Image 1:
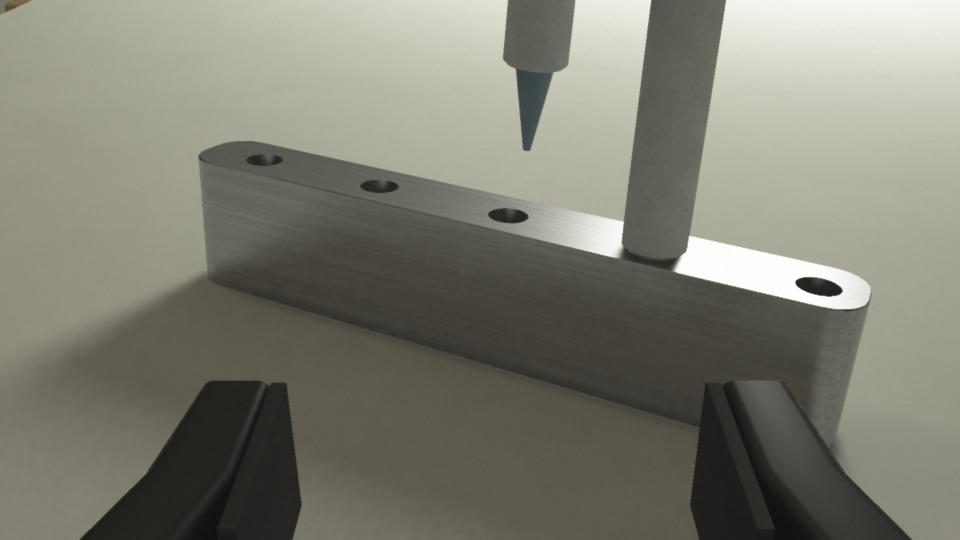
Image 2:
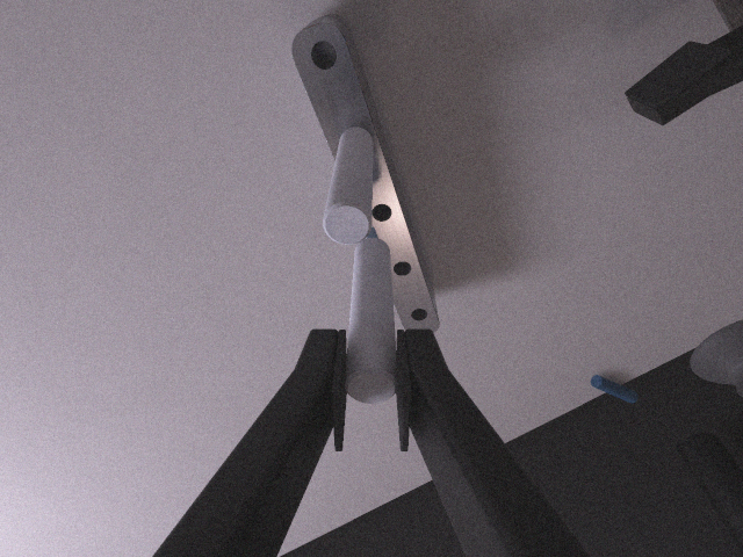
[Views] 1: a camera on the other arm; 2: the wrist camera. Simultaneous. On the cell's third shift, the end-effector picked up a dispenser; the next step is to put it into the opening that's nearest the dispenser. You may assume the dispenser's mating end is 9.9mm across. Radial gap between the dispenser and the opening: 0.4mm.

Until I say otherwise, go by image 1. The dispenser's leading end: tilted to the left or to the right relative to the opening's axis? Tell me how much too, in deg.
left, 1°
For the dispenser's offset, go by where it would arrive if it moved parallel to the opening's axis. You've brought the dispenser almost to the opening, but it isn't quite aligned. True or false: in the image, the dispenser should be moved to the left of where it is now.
True
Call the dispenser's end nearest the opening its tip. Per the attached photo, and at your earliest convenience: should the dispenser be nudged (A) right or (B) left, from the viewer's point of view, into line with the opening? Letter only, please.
B
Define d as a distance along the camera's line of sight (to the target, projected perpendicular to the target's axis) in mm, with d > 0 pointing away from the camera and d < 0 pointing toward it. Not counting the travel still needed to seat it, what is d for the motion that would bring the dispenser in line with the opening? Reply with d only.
-3.3
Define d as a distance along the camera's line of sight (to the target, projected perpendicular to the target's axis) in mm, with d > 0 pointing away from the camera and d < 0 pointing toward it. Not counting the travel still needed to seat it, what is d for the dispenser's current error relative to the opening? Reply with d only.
3.3
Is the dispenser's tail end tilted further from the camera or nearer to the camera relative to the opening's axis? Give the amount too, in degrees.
nearer, 1°
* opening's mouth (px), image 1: (508, 215)
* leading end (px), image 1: (526, 149)
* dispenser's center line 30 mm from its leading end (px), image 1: (538, 32)
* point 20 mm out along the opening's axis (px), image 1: (513, 141)
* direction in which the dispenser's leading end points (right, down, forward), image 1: [-0.08, 0.90, 0.44]
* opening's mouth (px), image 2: (381, 212)
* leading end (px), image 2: (372, 228)
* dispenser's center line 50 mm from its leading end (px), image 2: (372, 289)
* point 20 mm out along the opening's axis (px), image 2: (382, 232)
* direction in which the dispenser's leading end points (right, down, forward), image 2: [0.01, -0.59, 0.81]
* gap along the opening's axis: 17.1 mm
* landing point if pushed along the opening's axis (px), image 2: (372, 212)
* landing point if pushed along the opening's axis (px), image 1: (522, 211)
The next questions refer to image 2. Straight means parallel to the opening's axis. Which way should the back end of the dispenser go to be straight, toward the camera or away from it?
Away from the camera, by 2°.
